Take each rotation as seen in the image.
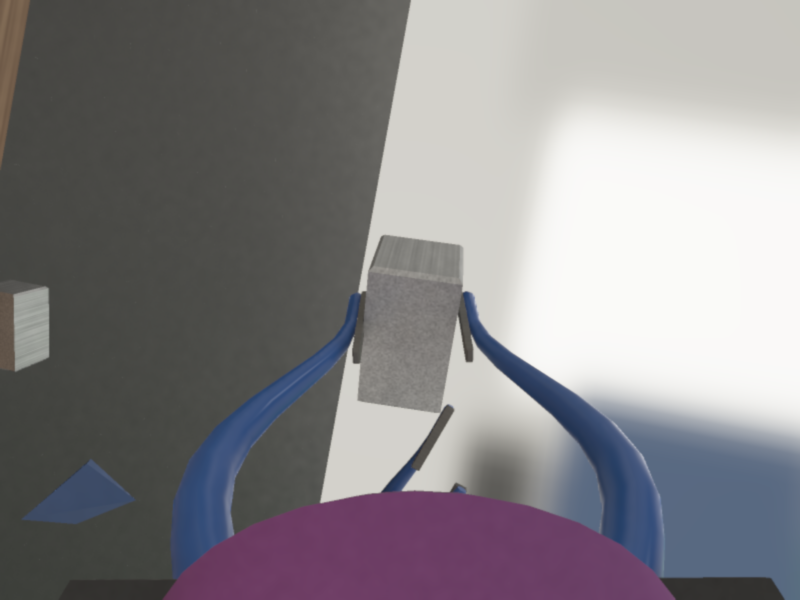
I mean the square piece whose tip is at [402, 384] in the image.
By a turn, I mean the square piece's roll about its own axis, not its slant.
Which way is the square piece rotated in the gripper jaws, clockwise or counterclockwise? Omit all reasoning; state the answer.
Clockwise

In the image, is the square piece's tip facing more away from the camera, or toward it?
Away

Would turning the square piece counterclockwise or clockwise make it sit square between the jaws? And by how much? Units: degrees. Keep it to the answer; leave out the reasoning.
Counterclockwise, 5 degrees
